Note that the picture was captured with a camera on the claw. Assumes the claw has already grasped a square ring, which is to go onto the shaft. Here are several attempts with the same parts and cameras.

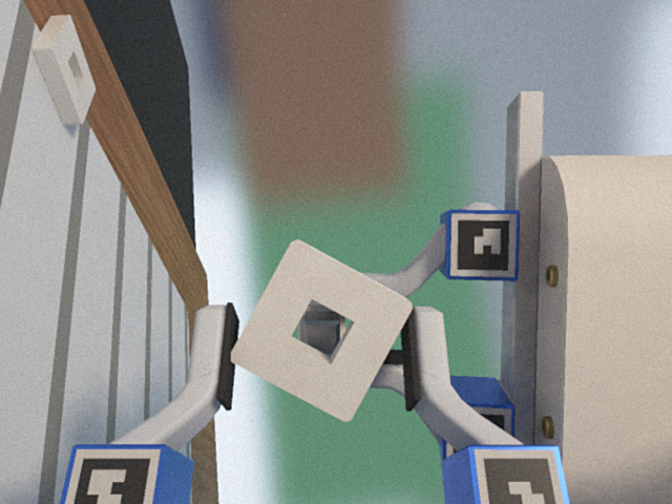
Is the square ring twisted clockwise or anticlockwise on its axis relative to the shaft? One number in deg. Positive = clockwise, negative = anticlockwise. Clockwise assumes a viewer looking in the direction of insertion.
28
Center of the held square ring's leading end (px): (321, 326)
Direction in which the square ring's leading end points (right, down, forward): [-0.03, -0.04, 1.00]

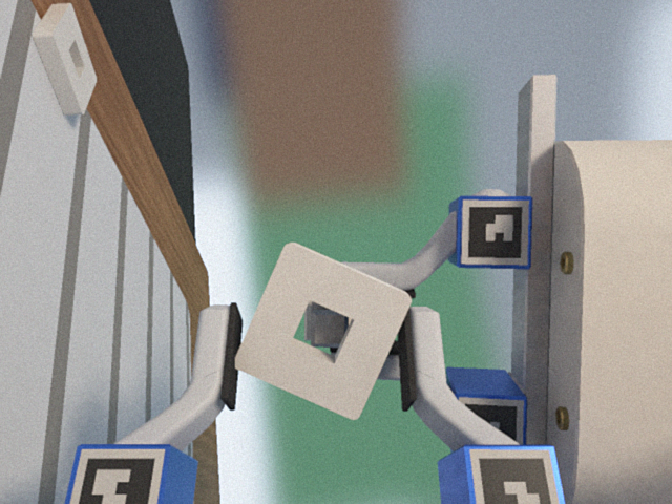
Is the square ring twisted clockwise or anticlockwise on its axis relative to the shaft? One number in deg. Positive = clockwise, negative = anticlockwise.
23
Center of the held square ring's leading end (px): (323, 326)
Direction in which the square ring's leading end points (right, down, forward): [0.01, -0.05, 1.00]

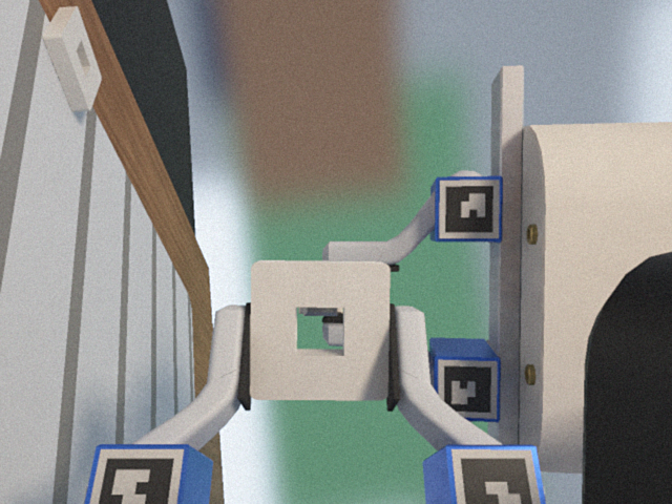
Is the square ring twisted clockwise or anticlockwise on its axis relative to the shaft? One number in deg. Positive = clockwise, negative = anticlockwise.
1
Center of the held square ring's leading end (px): (320, 326)
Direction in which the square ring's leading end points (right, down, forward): [-0.03, -0.04, 1.00]

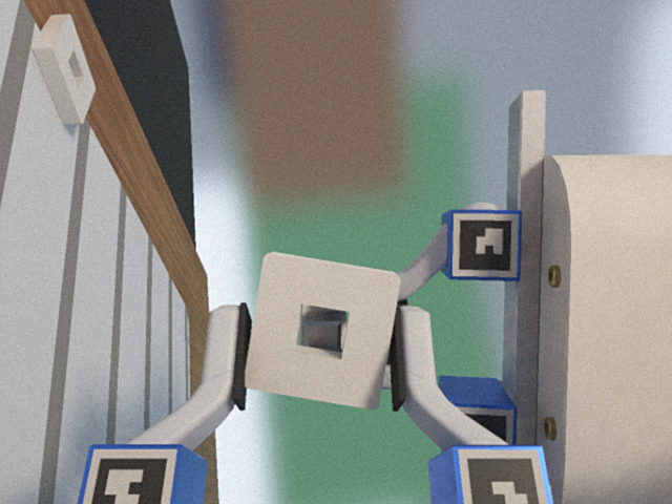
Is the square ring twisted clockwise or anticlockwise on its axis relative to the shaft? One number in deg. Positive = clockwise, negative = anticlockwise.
9
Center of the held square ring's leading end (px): (322, 326)
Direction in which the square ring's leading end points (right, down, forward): [0.01, -0.03, 1.00]

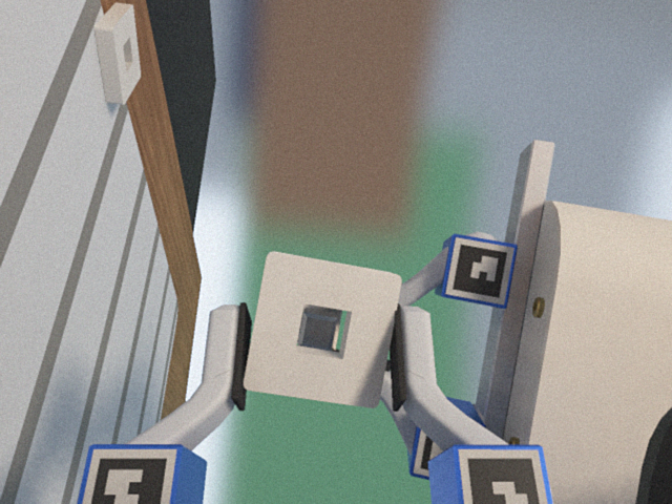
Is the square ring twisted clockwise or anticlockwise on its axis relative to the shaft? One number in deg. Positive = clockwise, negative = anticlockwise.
0
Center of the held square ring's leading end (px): (321, 326)
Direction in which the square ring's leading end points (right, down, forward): [-0.12, -0.03, 0.99]

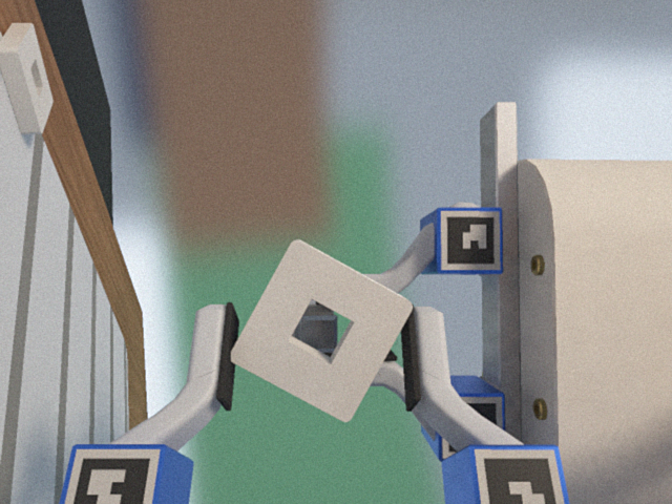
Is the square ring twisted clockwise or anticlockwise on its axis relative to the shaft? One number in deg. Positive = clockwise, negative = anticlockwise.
28
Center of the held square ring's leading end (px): (321, 326)
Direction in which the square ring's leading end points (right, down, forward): [-0.03, -0.04, 1.00]

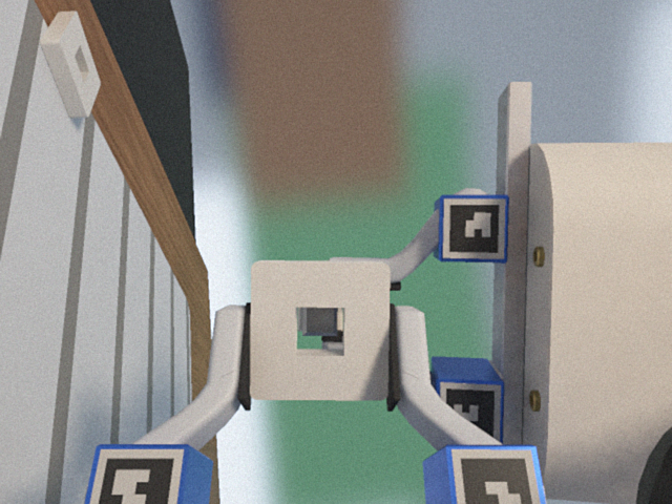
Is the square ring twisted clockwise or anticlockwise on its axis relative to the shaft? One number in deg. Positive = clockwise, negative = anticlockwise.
0
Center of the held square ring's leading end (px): (320, 326)
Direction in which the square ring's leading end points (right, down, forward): [-0.03, -0.04, 1.00]

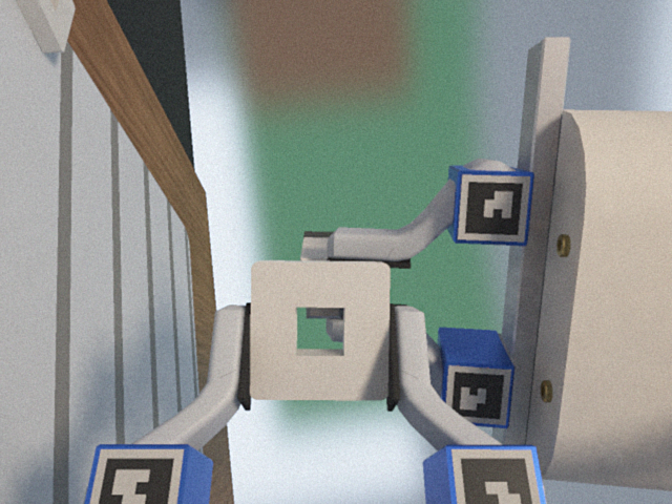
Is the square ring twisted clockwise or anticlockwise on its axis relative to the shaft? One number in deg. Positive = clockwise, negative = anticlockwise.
0
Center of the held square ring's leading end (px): (320, 326)
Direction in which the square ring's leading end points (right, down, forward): [-0.03, -0.04, 1.00]
